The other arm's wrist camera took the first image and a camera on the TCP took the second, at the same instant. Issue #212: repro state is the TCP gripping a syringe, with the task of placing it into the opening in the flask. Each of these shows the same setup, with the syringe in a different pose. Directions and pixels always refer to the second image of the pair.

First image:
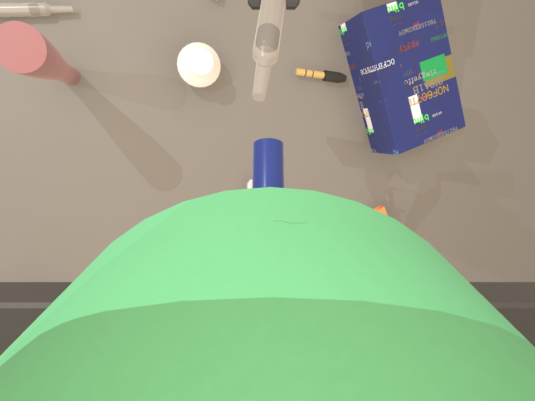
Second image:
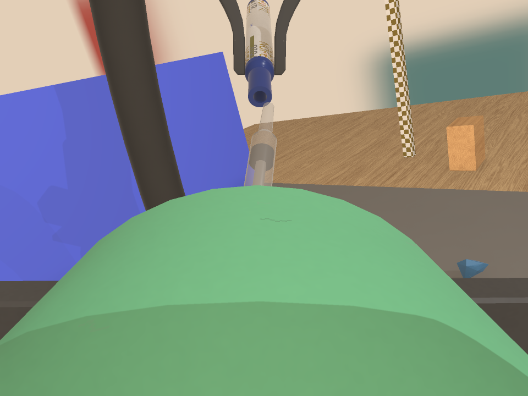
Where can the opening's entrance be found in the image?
(260, 97)
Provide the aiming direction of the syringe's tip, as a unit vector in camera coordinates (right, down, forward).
[0.10, -0.80, 0.59]

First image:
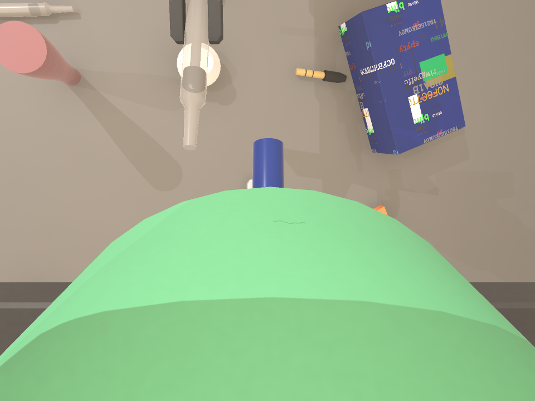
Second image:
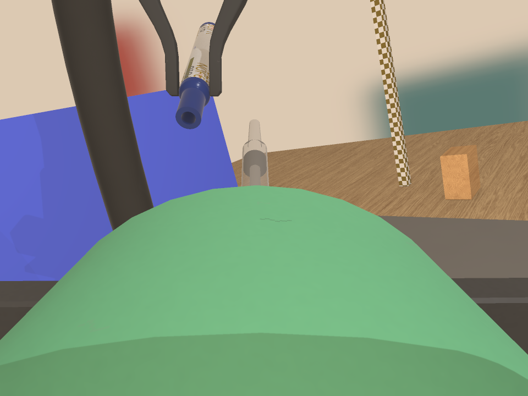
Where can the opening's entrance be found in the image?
(188, 118)
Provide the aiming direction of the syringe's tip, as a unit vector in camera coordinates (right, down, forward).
[-0.02, -0.68, 0.74]

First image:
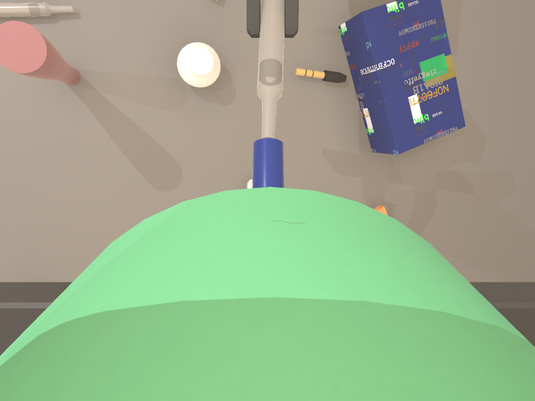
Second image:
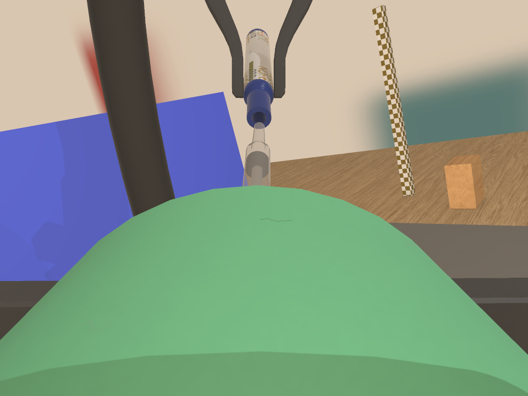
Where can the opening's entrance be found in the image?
(259, 118)
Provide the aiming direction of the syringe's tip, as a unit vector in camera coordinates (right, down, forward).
[0.02, -0.66, 0.76]

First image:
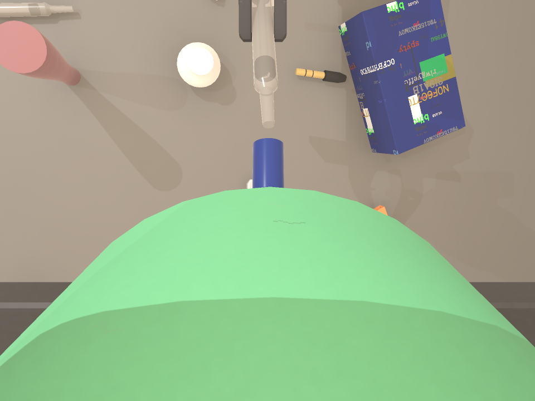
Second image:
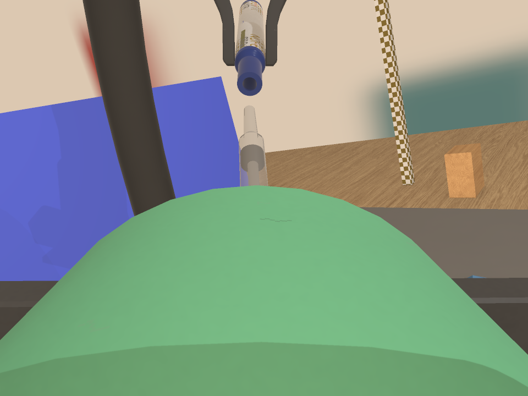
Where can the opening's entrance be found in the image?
(249, 84)
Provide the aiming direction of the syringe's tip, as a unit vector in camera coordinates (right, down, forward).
[-0.06, -0.78, 0.62]

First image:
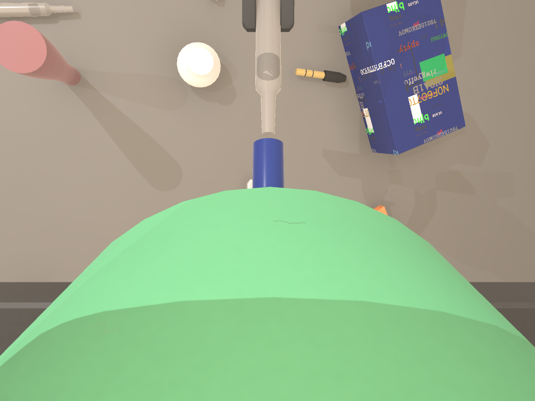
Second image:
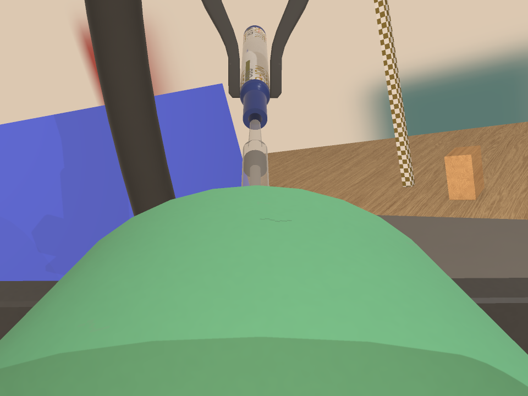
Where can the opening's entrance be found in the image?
(255, 119)
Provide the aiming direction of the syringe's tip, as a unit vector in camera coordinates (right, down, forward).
[-0.02, -0.68, 0.74]
